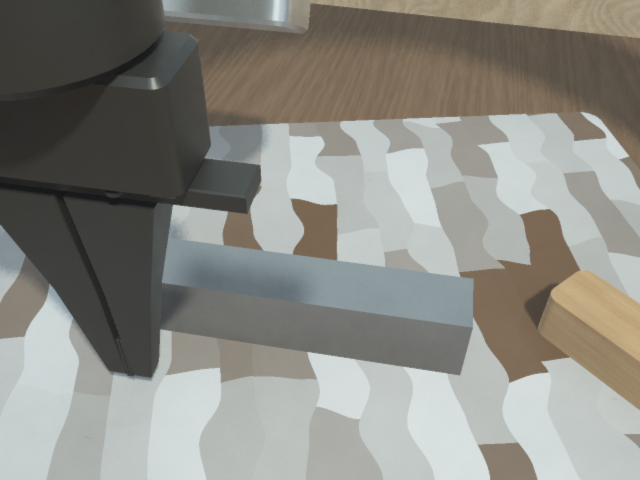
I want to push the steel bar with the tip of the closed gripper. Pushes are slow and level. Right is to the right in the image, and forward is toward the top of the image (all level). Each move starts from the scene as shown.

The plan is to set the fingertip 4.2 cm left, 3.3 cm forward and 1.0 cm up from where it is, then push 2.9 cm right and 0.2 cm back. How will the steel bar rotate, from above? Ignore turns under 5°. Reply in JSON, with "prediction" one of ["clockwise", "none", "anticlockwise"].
{"prediction": "none"}

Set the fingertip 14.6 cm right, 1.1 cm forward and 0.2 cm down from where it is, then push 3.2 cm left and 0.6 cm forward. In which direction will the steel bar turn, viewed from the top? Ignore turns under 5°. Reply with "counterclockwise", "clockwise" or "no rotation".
no rotation

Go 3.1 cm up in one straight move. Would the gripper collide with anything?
No
